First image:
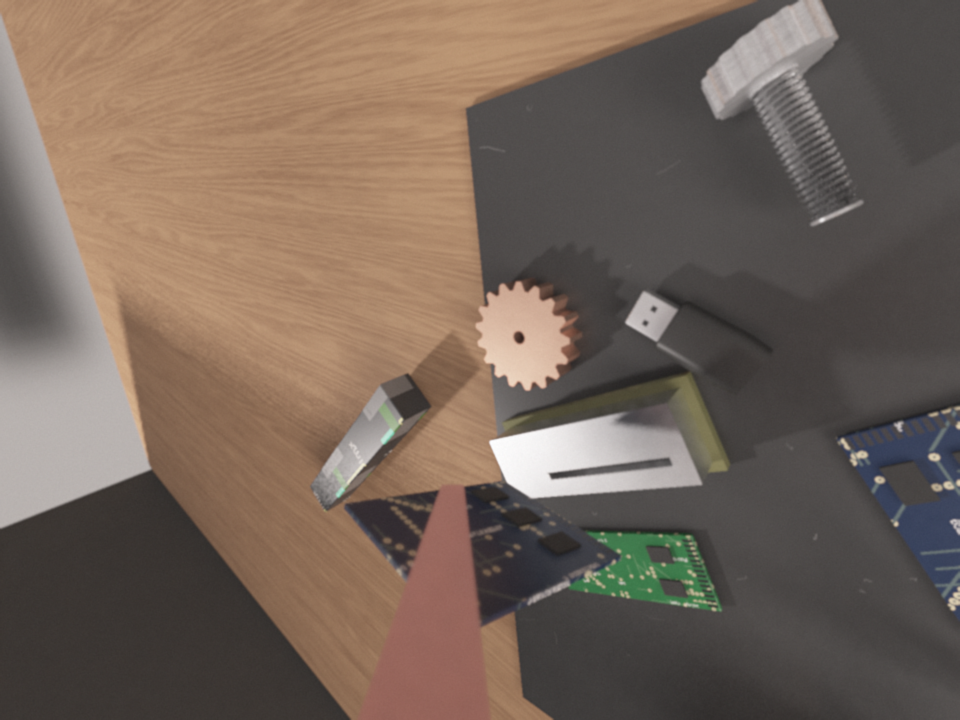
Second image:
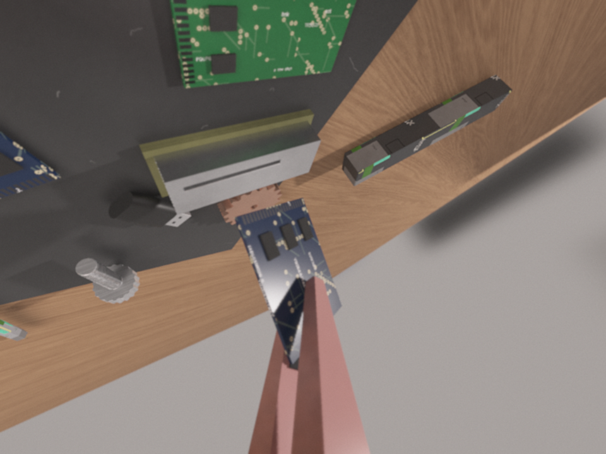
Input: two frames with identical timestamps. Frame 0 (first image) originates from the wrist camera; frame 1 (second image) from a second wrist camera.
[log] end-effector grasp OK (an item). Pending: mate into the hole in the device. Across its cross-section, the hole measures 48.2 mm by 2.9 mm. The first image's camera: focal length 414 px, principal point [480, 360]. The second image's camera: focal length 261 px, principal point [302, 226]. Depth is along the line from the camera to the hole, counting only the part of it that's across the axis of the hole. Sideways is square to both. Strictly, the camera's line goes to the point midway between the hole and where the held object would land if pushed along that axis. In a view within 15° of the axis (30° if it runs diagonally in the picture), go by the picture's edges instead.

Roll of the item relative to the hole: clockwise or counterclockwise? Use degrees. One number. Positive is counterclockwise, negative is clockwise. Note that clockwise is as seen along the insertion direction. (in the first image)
-31

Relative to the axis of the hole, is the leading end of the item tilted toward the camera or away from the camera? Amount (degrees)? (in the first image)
Away, 14°

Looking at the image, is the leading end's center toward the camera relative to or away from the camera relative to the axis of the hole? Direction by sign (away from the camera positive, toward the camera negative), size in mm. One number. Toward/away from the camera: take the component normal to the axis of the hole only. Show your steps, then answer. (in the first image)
The first image: leading end at [555, 515], hole at [603, 470]
The second image: leading end at [273, 205], hole at [236, 174]
Let g be the gap along the axis, d the offset away from the first image's camera, and s the offset to the right in the first image
s ≈ -1.8 mm
In the first image it looks 20.9 mm out along the axis: 0.63 g + 0.78 d + 0.01 s = 20.9
In the second image it looks 19.3 mm out along the axis: 0.83 g - 0.15 d - 0.53 s = 19.3
Solving: g = 23.5 mm, d = 7.8 mm
Final answer: 7.8

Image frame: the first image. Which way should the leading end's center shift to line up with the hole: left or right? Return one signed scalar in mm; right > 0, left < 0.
1.8
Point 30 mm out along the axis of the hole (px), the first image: [561, 518]
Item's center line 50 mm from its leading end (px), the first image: [431, 548]
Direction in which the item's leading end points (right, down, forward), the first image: [0.72, 0.10, 0.69]
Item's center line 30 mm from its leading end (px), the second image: [296, 267]
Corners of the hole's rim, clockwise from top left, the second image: [183, 187], [281, 159], [280, 163], [184, 191]
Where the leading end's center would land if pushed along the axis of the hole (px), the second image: [251, 166]
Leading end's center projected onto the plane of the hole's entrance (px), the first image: [587, 479]

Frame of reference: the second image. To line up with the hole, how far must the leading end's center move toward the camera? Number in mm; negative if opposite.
-0.1
